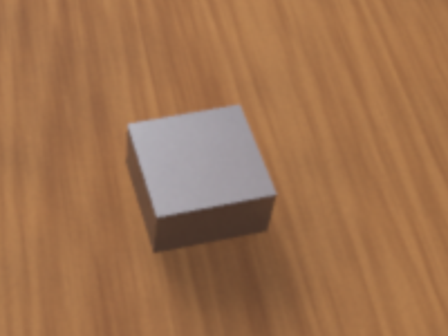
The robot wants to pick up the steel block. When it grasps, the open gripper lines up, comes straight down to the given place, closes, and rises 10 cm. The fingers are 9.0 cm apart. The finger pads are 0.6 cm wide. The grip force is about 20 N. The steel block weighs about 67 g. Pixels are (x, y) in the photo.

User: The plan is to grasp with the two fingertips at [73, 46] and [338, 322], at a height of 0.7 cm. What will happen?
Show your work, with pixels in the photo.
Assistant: Way in: clear.
The fingers overlap it by 0.7 cm from their tips.
Width at the pads: 2.8 cm
Once gripped, the pads press on it about 20° from head-on.
Weight: about 67 g
Center of mass: [197, 177], 0.1 cm horizontally from the middle of where it's gripped
The pads can hold that.
Answer: It's held firmly, and lifts cleanly.
